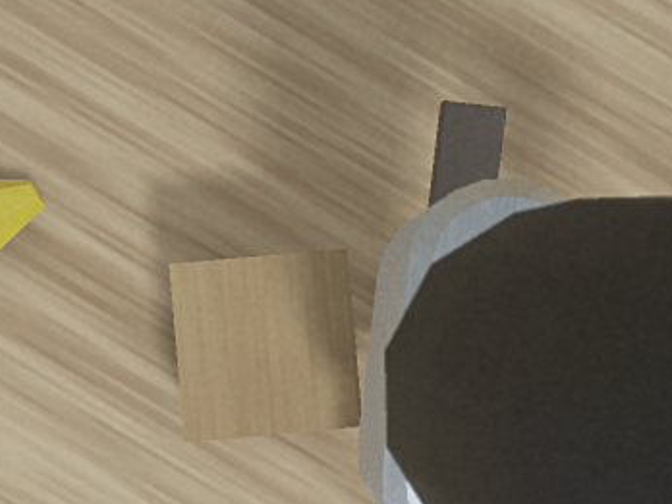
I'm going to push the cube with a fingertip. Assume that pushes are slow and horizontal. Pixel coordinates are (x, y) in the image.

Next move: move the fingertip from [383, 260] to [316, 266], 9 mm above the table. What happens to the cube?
It slides, and turns counterclockwise by about 15° (seen from above).
